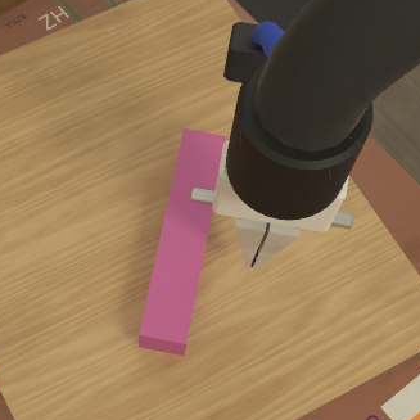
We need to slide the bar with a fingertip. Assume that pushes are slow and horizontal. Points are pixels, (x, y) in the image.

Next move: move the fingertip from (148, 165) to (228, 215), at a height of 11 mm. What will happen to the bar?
It slides, and turns clockwise by about 30° (seen from above).
